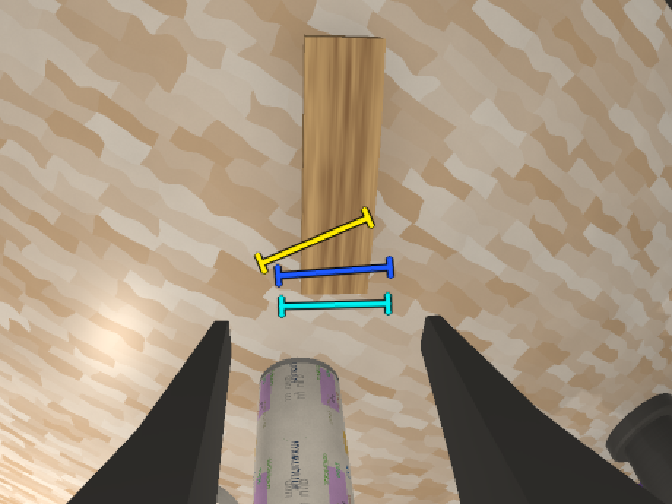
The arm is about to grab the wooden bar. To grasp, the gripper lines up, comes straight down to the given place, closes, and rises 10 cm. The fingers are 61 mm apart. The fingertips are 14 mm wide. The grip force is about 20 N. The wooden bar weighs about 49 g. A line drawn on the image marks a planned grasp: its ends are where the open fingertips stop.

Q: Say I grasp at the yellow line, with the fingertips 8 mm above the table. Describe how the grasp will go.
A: A finger hits the wooden bar on the way in.
